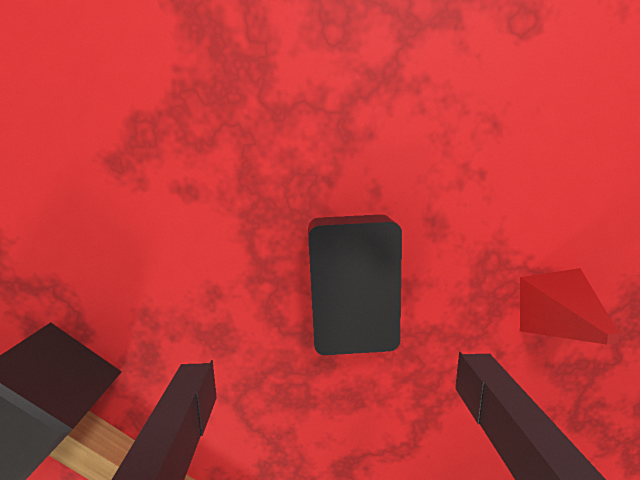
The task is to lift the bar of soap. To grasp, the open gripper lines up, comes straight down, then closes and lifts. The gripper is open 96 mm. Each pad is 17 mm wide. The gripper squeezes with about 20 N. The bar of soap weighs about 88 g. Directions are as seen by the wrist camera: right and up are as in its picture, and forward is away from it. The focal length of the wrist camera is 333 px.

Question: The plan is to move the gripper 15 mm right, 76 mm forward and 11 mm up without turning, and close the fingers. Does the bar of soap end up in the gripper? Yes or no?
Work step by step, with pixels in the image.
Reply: Open fingertips: (277, 310) and (430, 305)
Their height above the table: 19 mm
Way in: clear.
The fingers overlap it by 6 mm from their tips.
Width at the pads: 54 mm
Once gripped, the pads press on it head-on.
Weight: about 88 g
Center of mass: (353, 284), 13 mm horizontally from the middle of where it's gripped
The pads can hold that.
Answer: Yes
